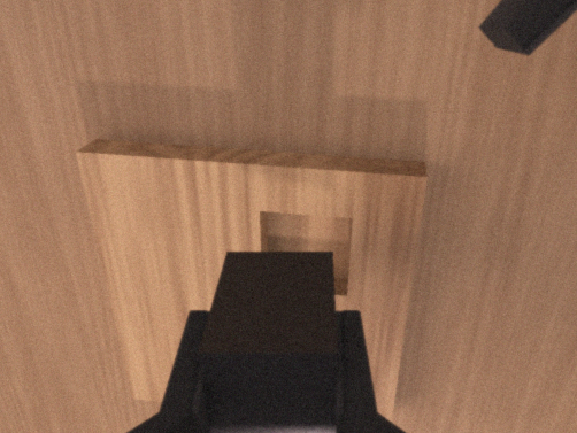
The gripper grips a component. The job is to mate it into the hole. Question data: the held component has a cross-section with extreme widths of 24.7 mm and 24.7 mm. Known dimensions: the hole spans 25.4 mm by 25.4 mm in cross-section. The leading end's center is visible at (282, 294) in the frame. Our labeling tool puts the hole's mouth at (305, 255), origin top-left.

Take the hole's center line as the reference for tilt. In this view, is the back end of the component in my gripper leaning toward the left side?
No

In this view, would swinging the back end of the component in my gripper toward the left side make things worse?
No

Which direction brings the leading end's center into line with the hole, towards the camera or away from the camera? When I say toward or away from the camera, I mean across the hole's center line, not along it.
away

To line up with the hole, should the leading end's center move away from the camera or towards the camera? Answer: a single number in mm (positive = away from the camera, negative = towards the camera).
+1.3

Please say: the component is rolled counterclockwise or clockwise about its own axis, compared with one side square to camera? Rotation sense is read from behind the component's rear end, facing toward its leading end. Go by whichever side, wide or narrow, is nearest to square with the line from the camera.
counterclockwise

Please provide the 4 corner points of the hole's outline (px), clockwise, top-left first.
(259, 211), (352, 218), (347, 296), (262, 288)

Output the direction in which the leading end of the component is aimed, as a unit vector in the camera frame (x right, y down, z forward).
[0.00, -0.54, 0.84]

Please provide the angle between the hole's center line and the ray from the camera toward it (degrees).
31

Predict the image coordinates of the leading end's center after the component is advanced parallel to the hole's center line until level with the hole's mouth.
(296, 248)

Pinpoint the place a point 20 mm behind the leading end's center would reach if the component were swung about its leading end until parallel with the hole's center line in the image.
(264, 347)
